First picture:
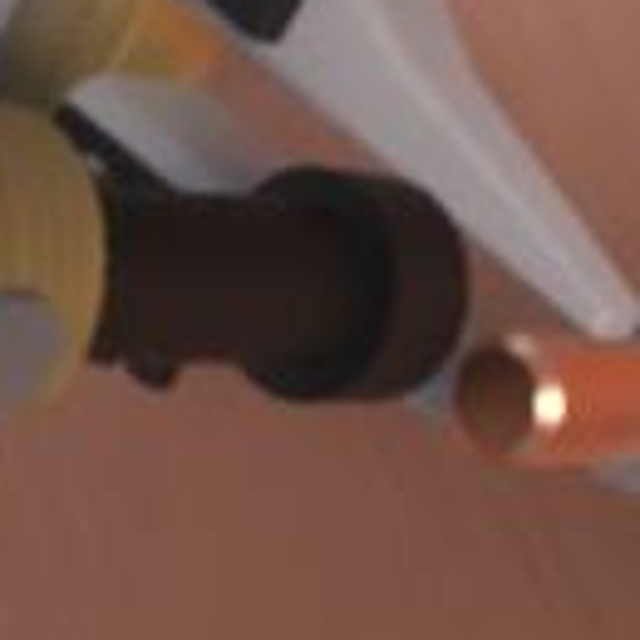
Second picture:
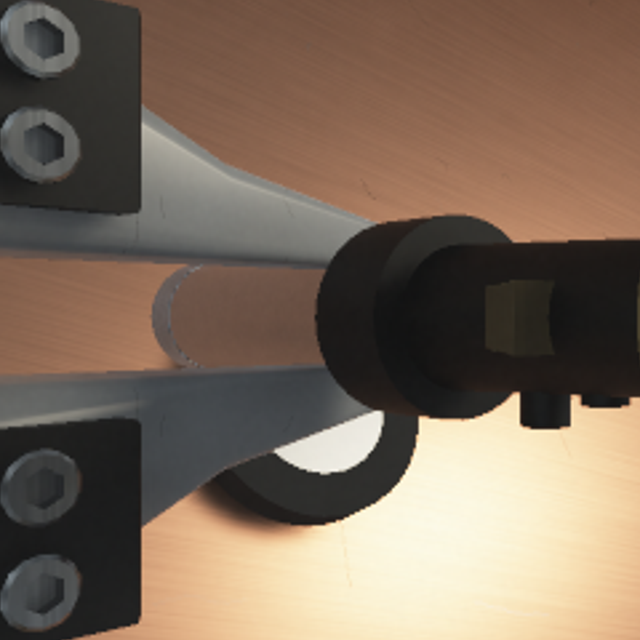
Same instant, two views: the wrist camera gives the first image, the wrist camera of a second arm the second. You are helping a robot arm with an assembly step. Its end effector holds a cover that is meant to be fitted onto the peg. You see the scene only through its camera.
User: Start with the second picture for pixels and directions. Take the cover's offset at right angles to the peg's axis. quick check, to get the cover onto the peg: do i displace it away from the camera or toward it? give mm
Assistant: away from the camera, 15 mm

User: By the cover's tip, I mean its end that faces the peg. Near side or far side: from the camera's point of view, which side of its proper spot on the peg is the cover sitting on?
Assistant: Near side

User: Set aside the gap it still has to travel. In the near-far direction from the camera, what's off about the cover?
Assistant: It's too near the camera.
